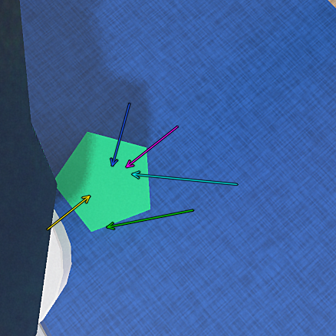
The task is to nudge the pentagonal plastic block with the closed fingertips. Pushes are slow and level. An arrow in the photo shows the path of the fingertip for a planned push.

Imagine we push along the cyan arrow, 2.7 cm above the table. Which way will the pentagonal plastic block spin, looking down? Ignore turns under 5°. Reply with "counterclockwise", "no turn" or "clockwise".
counterclockwise

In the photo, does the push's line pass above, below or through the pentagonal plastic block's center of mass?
Above it

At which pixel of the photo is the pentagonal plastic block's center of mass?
(105, 185)

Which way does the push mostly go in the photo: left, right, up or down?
left

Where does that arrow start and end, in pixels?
From (237, 184) to (132, 174)
